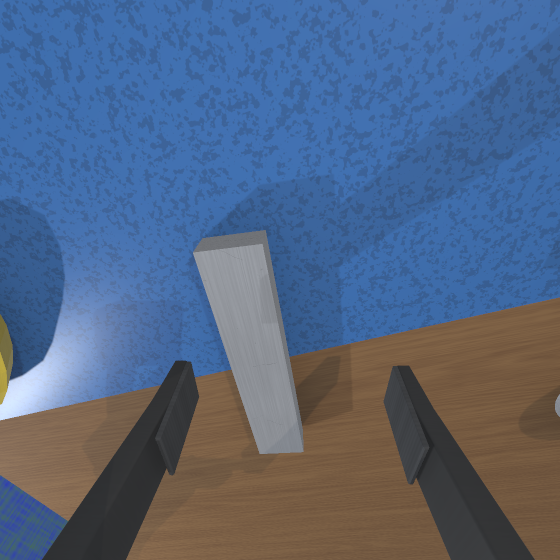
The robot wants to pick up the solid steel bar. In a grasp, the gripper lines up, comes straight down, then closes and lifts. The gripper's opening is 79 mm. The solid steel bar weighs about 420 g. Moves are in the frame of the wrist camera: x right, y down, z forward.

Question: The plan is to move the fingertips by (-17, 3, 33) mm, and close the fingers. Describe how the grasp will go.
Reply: It's held firmly, and lifts cleanly.

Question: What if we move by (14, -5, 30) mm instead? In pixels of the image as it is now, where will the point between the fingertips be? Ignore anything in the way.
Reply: (316, 351)

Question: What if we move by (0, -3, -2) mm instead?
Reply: (290, 374)
